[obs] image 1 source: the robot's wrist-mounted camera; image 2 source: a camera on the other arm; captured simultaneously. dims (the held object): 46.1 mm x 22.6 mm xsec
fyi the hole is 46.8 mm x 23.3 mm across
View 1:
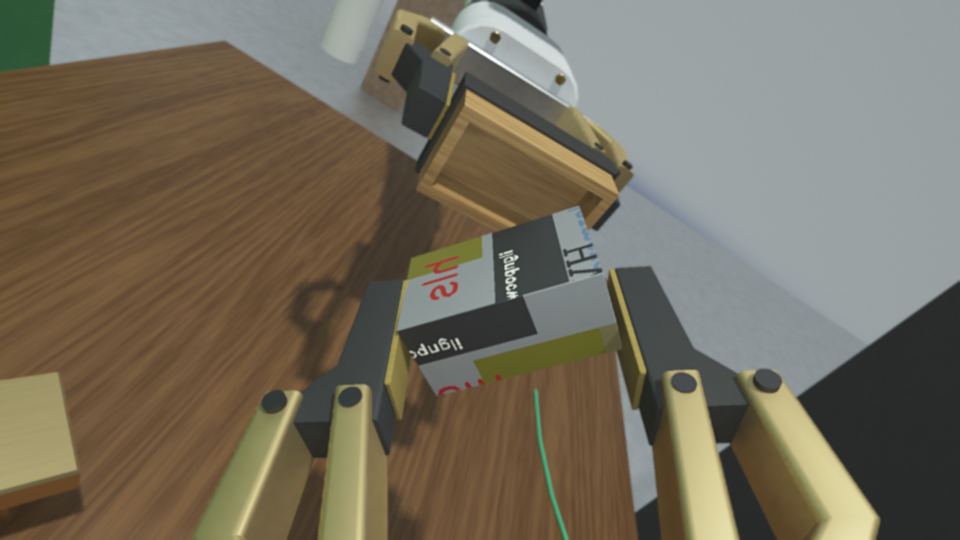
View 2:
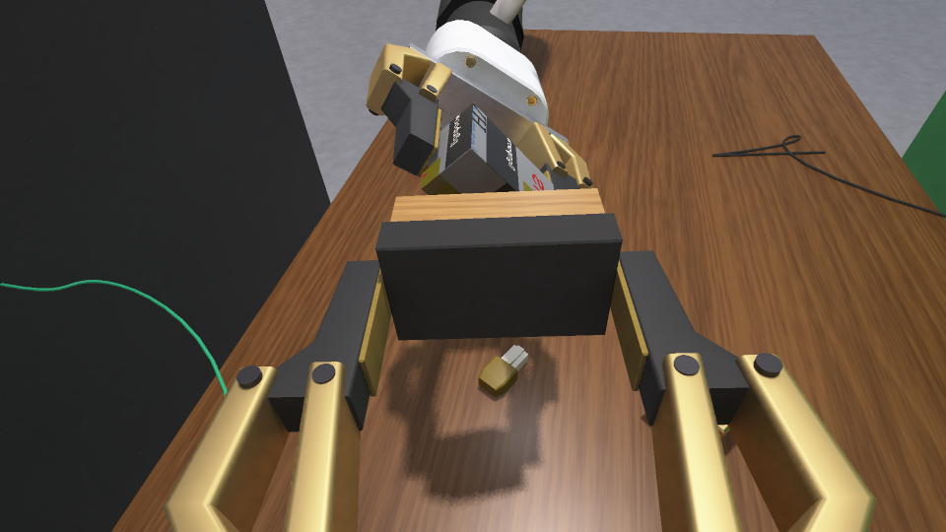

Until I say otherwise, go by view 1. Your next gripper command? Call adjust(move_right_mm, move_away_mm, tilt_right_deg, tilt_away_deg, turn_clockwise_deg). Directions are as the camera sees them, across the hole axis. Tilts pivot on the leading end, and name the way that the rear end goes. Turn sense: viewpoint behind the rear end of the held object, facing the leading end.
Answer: adjust(4.7, -8.2, -1, 3, 50)
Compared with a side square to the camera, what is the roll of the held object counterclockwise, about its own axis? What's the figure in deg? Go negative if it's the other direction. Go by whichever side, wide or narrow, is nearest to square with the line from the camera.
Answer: 14
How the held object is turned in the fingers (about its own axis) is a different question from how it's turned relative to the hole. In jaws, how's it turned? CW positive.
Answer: -15°
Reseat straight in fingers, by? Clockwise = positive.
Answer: +15°
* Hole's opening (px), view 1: (517, 192)
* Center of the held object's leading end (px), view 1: (505, 266)
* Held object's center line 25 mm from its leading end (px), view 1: (510, 327)
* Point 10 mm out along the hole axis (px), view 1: (519, 209)
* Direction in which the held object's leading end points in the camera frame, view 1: [0.00, -0.57, 0.82]
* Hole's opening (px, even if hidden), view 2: (497, 236)
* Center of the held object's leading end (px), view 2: (493, 211)
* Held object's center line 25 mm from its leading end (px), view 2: (492, 169)
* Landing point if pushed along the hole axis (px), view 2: (494, 261)
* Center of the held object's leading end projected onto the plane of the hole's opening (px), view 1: (503, 216)
